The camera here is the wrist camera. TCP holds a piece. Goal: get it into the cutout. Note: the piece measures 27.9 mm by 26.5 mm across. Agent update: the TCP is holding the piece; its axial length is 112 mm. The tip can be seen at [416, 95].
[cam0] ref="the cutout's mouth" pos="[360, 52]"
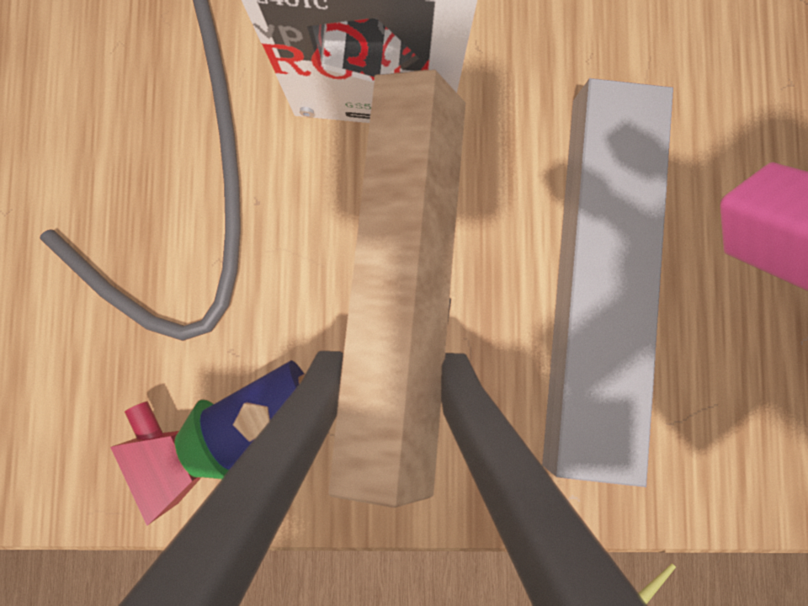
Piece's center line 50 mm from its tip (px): [400, 261]
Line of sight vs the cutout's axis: 59°
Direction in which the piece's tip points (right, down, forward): [0.09, -0.99, 0.14]
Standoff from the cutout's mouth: 6.6 mm
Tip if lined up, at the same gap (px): [358, 75]
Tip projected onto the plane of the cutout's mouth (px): [418, 73]
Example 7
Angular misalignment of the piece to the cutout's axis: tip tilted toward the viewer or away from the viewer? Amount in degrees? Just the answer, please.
Away, 4°
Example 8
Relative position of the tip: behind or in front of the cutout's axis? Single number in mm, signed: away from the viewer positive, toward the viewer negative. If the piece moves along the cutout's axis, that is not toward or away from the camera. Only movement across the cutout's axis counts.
6.4
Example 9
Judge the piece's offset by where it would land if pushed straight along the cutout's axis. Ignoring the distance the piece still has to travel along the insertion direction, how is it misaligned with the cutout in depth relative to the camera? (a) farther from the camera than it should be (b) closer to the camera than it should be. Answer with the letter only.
a
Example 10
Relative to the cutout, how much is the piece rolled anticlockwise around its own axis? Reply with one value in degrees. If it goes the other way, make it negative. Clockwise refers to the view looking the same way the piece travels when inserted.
-1
